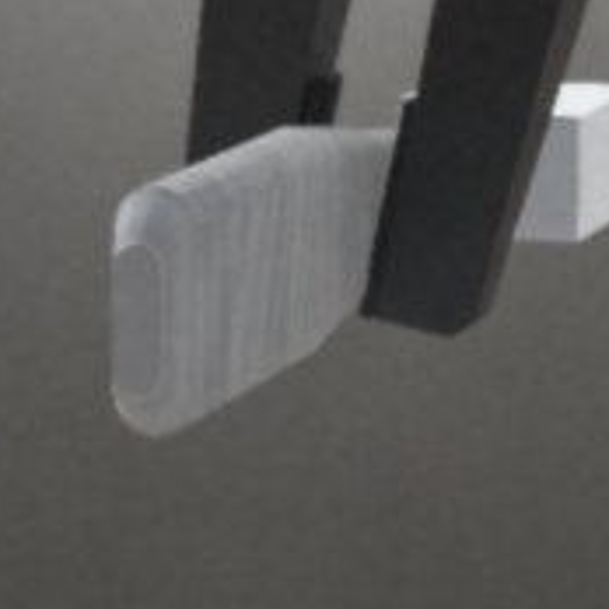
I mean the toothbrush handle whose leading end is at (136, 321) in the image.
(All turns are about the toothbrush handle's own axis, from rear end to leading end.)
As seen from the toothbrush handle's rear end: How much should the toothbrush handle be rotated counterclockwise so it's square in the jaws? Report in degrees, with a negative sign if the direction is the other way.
11.5
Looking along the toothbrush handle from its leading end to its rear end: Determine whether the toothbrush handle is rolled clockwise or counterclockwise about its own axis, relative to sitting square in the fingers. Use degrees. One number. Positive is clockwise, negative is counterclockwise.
-11.5
